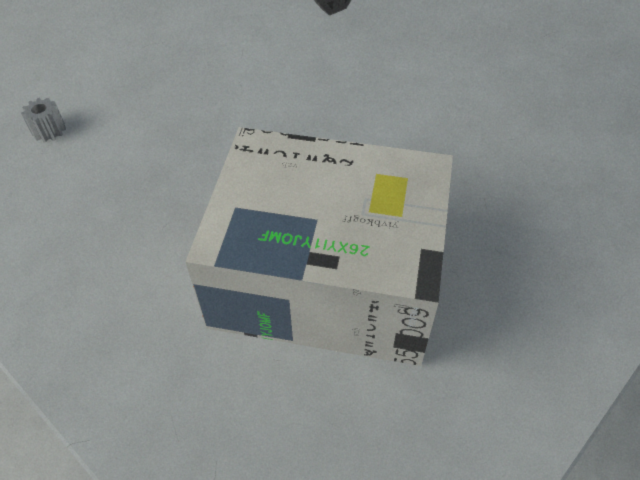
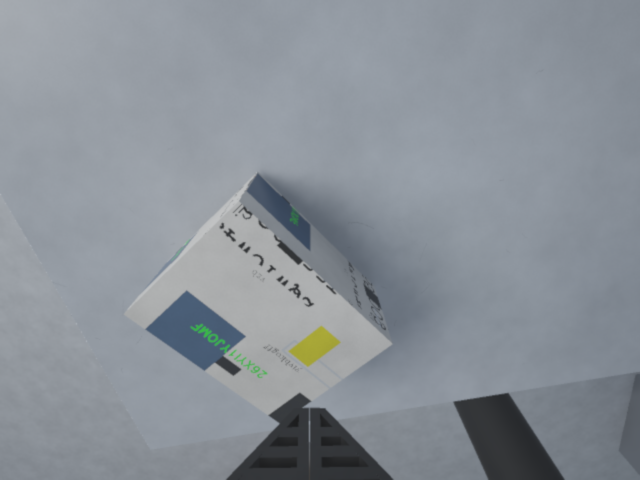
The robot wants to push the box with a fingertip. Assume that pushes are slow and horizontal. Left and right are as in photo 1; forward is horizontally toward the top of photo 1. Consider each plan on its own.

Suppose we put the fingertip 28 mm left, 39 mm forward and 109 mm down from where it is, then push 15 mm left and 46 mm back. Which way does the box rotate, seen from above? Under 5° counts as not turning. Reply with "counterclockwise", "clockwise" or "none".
counterclockwise

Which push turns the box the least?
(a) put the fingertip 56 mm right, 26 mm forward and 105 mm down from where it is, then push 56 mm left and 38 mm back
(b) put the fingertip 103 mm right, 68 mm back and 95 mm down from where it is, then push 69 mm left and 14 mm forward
(b)

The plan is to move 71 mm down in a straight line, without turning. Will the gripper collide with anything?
No

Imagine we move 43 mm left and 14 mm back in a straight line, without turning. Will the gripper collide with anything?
No.

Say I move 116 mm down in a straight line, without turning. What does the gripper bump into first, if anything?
The box

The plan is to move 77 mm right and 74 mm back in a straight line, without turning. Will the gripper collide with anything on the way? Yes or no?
No
